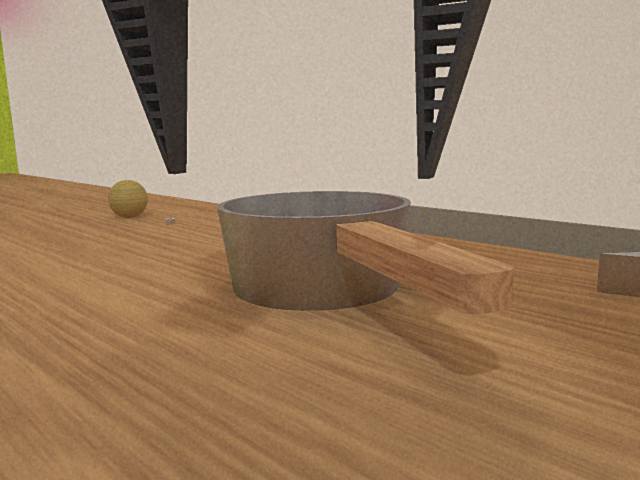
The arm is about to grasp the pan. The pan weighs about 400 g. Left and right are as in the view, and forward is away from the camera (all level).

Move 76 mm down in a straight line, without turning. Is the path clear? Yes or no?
No
